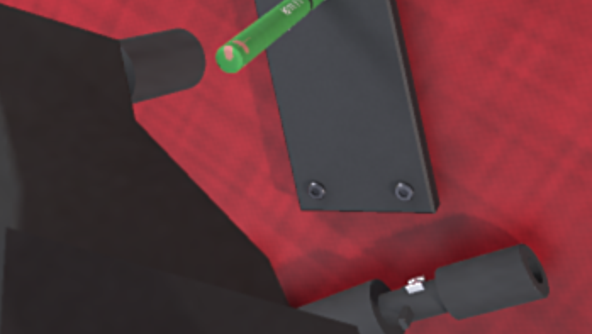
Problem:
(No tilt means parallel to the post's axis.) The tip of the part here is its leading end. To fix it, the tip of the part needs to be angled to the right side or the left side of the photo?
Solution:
It needs to be angled to the left side.
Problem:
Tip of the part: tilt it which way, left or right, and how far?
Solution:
13° to the left
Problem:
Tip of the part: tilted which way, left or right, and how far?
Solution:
13° to the right
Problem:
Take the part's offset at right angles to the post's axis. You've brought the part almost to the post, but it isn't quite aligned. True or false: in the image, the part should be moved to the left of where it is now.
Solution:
False
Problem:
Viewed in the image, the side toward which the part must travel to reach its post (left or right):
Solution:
Right
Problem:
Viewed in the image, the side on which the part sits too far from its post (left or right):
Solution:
Left
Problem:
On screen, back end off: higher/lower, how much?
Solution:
Higher, 6°
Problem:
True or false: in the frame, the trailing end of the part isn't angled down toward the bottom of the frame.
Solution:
True
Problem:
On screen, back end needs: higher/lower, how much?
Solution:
Lower, 6°
